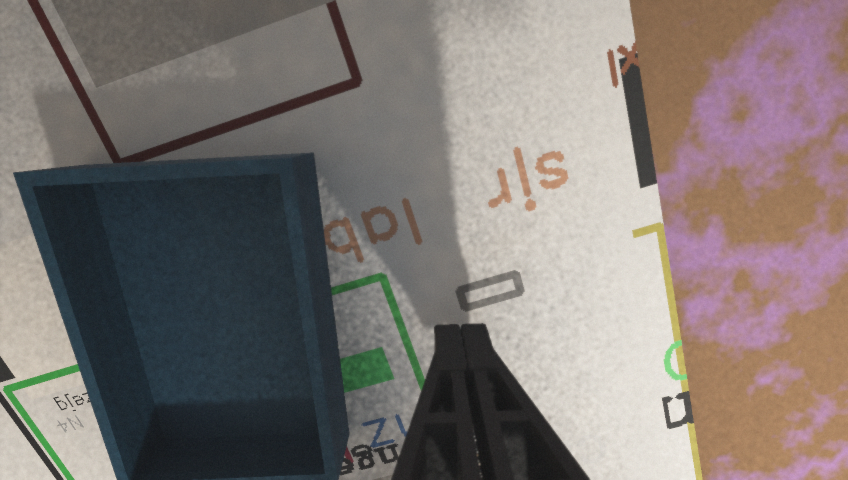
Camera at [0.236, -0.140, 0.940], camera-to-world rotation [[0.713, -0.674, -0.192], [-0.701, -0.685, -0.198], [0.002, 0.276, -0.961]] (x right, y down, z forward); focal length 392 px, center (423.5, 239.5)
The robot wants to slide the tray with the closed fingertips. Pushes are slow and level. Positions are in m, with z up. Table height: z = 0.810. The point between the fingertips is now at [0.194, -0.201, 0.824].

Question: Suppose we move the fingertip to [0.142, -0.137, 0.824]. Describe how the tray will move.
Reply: It slides along with almost no turn.
